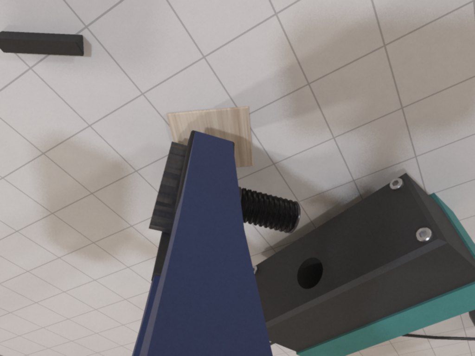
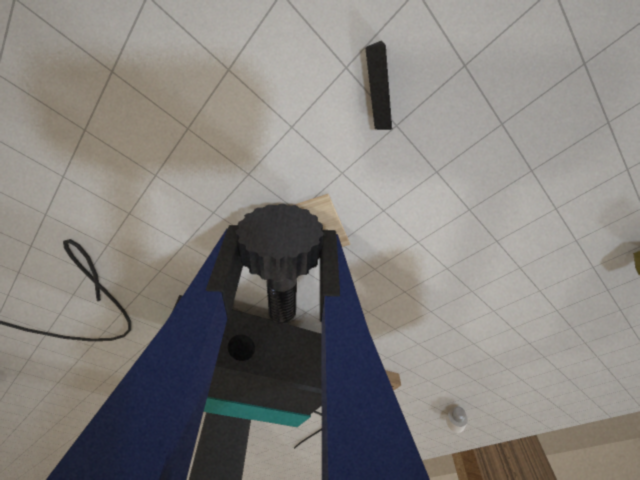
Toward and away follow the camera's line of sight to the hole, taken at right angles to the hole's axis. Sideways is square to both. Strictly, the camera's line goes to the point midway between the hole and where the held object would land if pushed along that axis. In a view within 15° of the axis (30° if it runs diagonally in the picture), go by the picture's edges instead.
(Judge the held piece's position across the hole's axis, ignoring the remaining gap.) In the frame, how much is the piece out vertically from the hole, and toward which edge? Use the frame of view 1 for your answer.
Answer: 19 mm, toward the top edge
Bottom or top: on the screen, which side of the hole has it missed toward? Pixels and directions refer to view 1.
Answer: top
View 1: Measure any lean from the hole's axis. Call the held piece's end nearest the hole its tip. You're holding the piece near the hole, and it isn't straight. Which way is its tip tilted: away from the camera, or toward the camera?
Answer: toward
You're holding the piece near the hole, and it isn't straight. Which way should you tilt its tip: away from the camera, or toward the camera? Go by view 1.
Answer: away
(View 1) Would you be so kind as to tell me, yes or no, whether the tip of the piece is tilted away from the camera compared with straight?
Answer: No
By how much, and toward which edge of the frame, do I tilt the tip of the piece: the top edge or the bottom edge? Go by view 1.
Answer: 17° toward the bottom edge
